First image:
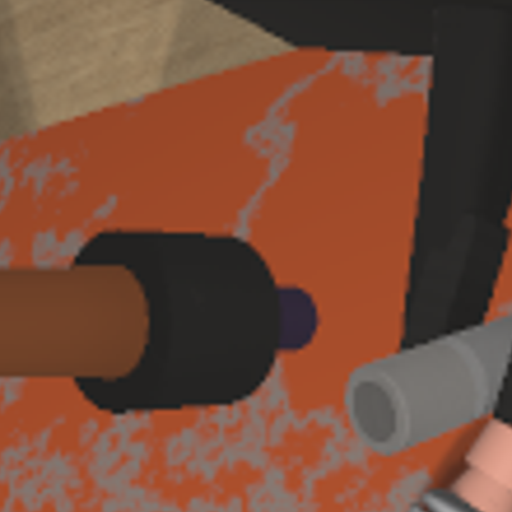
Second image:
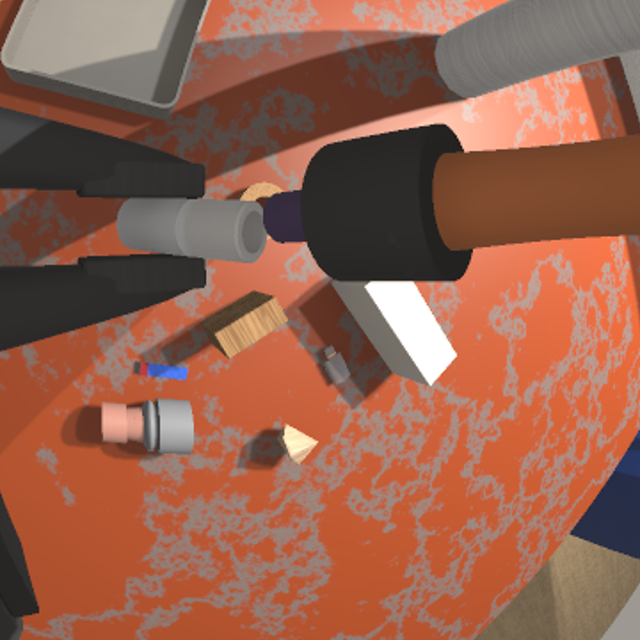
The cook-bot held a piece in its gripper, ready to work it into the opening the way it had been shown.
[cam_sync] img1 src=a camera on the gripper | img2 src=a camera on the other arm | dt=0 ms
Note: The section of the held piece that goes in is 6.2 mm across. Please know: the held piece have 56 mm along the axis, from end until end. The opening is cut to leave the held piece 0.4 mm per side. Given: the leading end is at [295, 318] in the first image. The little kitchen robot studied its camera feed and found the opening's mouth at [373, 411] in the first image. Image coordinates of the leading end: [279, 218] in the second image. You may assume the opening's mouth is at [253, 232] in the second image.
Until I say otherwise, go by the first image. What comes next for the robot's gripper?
Tilt the piece's rear end 10 deg down in the image and 12 deg away from the camera, pivoting on its leading end. Shift the piece 11.5 mm down in the image and 9.0 mm away from the camera. Then slide it straight in.
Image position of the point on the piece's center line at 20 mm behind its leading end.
[132, 321]
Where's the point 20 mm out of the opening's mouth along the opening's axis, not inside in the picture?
[224, 467]
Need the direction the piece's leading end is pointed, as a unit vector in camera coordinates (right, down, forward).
[0.64, 0.01, 0.77]
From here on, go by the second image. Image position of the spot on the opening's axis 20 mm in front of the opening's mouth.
[370, 239]
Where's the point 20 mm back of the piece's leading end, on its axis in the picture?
[431, 203]
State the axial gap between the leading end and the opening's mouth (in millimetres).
12.5
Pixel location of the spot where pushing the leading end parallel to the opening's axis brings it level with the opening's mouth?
[199, 214]
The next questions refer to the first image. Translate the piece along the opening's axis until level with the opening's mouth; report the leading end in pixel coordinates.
[390, 290]
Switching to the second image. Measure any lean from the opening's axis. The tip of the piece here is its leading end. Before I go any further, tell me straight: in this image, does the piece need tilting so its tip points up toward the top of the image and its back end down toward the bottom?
Yes
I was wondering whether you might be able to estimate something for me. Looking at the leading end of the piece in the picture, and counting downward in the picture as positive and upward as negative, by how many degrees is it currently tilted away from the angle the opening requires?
+6°
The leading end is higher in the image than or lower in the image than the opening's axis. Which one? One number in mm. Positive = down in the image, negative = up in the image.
-2.2
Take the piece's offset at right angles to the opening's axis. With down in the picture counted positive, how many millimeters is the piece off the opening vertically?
-2.2 mm
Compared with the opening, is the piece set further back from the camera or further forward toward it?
Further forward
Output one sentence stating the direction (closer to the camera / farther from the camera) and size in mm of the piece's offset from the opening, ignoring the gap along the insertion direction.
The piece is 14.5 mm closer to the camera.
